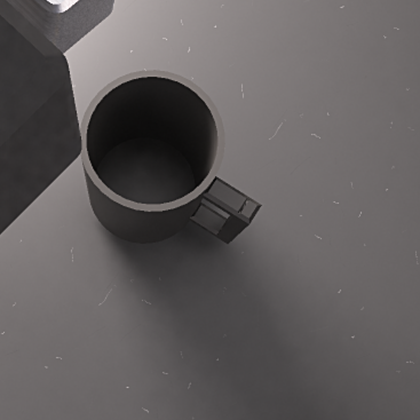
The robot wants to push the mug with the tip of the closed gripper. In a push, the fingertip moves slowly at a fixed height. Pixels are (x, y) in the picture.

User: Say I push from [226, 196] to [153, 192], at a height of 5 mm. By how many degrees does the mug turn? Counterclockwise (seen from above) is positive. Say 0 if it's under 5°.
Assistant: 0

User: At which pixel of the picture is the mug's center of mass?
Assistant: [156, 176]
